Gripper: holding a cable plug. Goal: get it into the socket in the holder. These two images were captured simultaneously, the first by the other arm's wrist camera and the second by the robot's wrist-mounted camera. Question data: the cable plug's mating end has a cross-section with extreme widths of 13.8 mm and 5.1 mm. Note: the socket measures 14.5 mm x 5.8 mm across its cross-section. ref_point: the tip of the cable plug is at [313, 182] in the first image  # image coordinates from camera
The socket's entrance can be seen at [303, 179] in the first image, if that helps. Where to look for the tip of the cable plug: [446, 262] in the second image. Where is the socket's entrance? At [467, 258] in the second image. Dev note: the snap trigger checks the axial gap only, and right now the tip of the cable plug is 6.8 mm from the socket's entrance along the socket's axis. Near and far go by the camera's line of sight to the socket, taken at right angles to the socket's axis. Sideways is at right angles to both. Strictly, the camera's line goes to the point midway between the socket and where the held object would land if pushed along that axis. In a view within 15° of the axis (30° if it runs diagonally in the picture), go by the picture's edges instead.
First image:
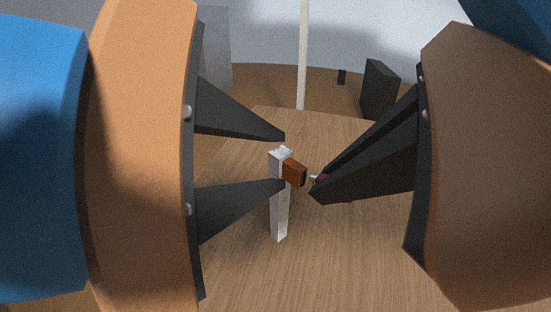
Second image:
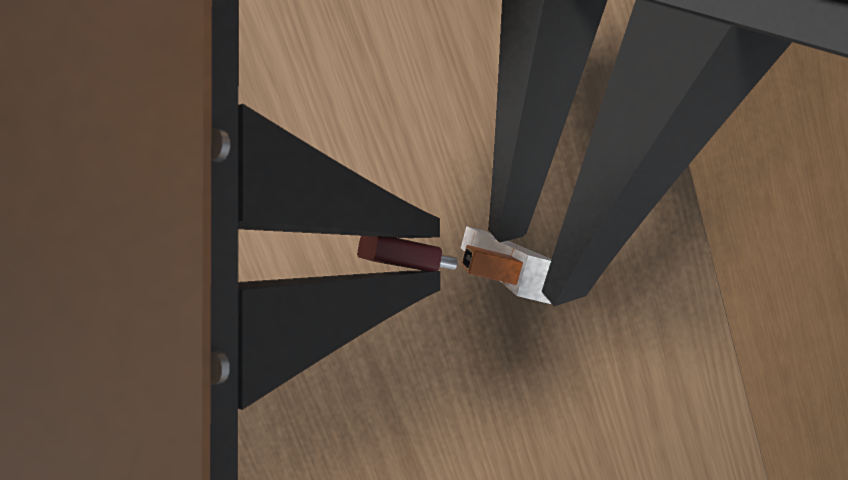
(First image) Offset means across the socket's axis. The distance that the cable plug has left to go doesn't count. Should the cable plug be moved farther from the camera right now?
No
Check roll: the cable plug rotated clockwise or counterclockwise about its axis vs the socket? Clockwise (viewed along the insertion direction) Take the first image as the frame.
counterclockwise
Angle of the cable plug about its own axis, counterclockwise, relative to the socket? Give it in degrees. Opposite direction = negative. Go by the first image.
10.7
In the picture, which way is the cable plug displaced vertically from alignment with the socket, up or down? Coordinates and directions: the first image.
Up
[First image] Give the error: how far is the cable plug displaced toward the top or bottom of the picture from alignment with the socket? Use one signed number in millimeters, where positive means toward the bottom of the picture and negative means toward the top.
-2 mm
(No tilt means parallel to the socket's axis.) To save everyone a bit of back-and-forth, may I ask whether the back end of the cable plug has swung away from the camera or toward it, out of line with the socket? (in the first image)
Toward
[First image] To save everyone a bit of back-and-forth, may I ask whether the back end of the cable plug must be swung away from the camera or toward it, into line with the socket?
Away
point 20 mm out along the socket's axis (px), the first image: [325, 194]
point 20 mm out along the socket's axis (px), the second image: [413, 245]
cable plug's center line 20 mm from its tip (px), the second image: [398, 252]
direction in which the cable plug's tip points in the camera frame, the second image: [0.85, 0.18, 0.50]
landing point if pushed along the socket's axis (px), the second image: [464, 266]
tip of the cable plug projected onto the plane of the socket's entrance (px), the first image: [305, 177]
